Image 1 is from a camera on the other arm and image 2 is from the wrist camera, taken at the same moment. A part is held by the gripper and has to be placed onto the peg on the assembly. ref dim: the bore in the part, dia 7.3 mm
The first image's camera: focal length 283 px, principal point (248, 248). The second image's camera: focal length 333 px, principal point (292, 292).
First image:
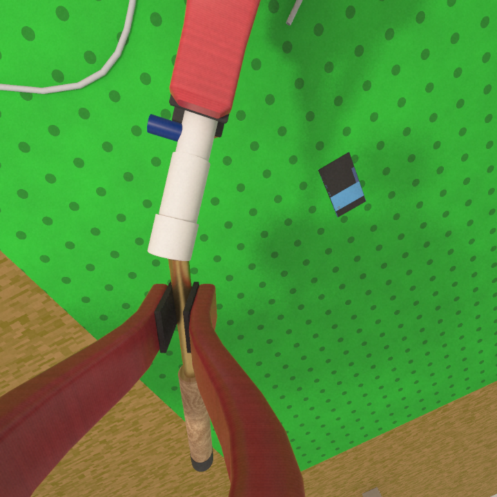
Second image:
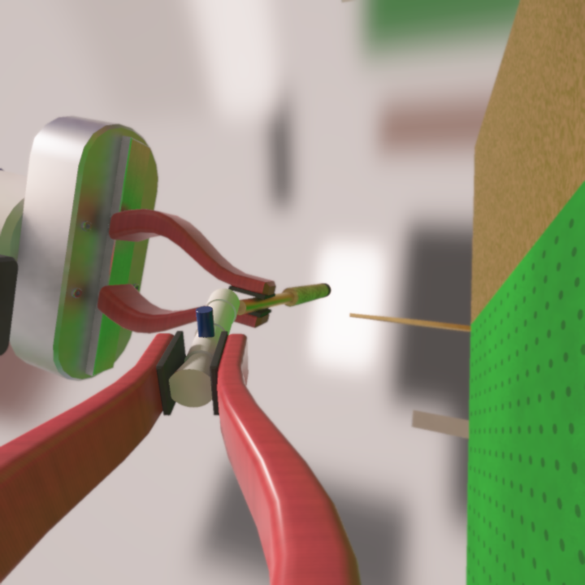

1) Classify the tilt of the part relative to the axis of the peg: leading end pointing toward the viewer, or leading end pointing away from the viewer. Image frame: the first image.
toward
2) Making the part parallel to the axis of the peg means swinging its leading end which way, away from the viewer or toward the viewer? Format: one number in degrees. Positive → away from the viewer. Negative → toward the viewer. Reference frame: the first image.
23
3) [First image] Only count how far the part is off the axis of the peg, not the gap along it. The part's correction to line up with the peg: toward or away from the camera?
Away
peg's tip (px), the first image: (178, 255)
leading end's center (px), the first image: (169, 256)
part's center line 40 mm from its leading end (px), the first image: (199, 126)
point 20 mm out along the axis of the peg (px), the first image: (171, 197)
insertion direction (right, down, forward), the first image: [-0.02, 0.87, 0.49]
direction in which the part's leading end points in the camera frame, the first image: [-0.23, 0.97, 0.04]
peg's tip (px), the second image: (239, 307)
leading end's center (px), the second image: (224, 302)
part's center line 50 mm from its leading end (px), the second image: (198, 371)
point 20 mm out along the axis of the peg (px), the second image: (212, 313)
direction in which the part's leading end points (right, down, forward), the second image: [-0.03, -0.38, 0.92]
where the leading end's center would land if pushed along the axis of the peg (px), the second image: (228, 301)
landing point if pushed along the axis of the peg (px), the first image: (170, 264)
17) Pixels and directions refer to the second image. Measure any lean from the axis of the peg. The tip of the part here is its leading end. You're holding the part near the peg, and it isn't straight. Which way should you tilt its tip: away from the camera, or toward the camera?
toward
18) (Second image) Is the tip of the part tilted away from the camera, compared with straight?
Yes
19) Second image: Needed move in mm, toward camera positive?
4.8 mm
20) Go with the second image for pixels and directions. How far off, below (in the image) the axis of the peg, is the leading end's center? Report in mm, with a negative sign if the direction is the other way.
-3.5
